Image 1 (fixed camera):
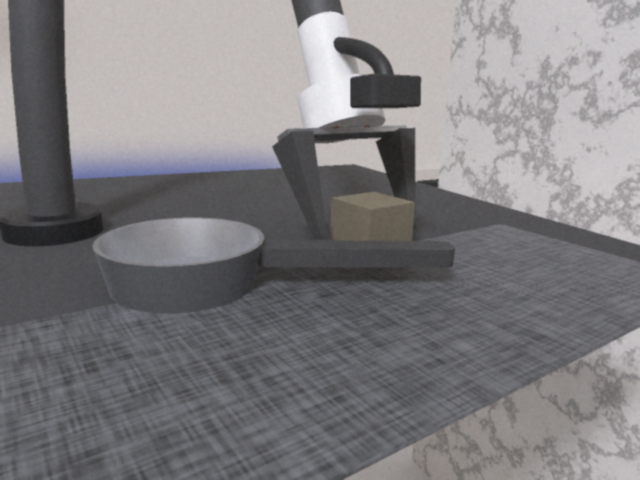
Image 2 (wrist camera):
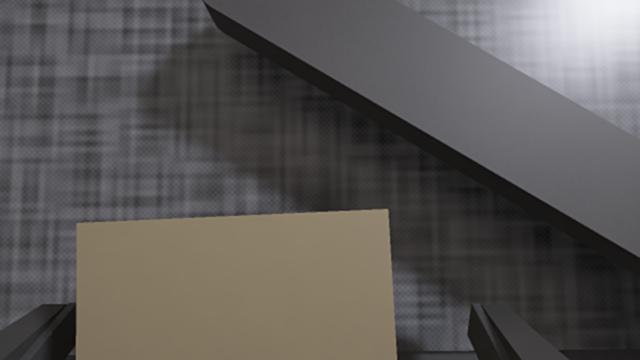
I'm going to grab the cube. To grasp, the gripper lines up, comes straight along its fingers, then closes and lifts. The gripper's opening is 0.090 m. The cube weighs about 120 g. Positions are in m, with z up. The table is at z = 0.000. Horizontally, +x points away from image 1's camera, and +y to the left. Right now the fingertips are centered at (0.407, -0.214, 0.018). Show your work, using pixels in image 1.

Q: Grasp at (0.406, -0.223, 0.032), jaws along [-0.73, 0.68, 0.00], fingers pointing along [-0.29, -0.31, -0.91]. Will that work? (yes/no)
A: Open fingertips: (348, 232) and (409, 214)
Their height above the table: 0.032 m
Way in: clear.
The fingers overlap it by 0.023 m from their tips.
Width at the pads: 0.054 m
Once gripped, the pads press on it about 10° from head-on.
Weight: about 120 g
Center of mass: (371, 228)
The pads can hold that.
Answer: yes
